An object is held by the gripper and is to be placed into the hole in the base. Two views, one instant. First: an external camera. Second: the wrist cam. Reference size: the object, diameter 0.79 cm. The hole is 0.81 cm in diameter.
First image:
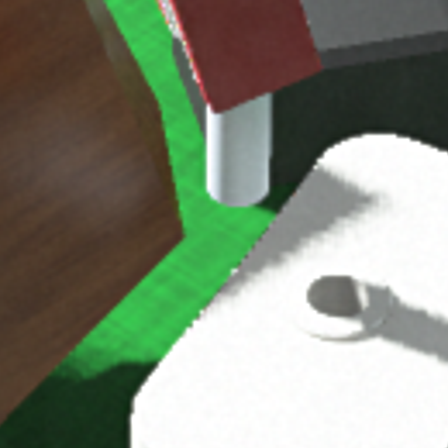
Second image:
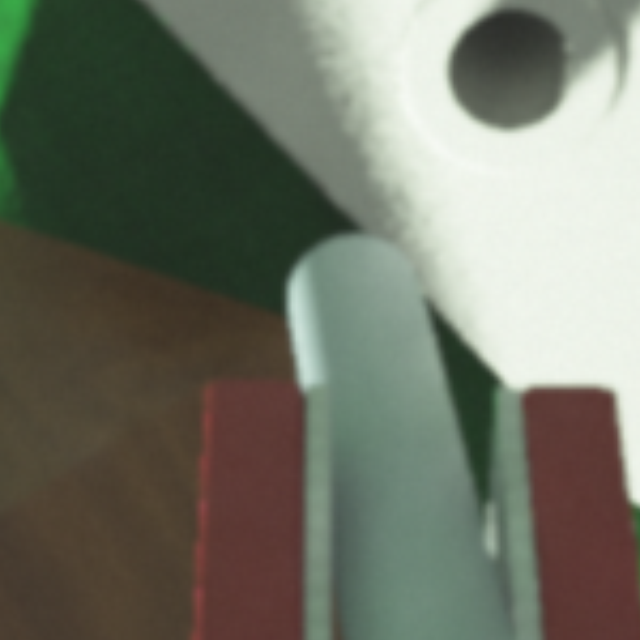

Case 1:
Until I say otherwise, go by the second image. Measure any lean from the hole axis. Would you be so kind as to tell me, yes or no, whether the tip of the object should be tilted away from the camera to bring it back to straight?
Yes
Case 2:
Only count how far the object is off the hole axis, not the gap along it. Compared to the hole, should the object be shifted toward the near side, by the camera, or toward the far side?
Toward the near side, 8.7 mm.
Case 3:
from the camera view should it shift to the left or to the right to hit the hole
to the right
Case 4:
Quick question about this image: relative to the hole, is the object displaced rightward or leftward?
It's displaced leftward.
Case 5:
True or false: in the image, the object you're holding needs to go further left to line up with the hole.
False
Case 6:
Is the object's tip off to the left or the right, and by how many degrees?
The left, 3°
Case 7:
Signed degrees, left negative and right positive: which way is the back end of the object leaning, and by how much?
+3°
